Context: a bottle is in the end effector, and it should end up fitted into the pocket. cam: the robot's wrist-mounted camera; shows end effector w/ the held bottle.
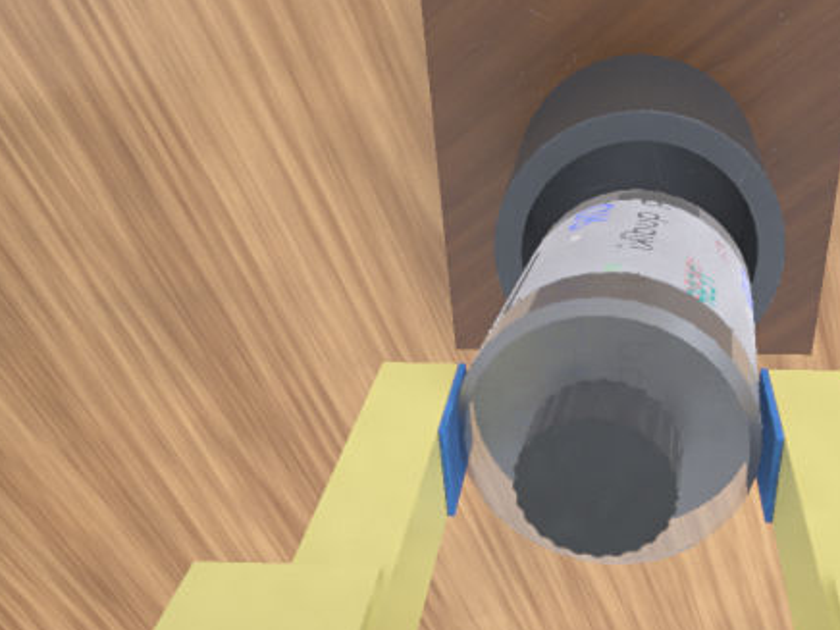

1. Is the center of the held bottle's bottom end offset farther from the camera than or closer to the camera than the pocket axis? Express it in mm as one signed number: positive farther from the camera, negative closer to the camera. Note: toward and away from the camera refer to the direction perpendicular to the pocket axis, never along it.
3.0
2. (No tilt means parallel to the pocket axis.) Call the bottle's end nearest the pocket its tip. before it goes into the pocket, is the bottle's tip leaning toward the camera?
no
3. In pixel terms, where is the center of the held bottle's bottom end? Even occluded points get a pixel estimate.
[638, 297]
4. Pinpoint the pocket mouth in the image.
[639, 257]
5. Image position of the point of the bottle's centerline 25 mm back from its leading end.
[628, 343]
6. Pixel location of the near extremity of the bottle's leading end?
[637, 196]
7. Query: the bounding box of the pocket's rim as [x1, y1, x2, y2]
[521, 141, 758, 358]
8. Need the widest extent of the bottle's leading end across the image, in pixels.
203
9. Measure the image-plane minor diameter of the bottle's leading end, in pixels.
189
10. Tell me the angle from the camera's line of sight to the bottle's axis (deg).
22
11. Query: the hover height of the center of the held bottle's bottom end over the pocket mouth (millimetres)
14.4
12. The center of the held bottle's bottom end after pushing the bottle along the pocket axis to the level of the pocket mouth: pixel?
[638, 269]
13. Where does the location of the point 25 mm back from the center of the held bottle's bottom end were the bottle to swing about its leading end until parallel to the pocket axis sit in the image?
[639, 354]
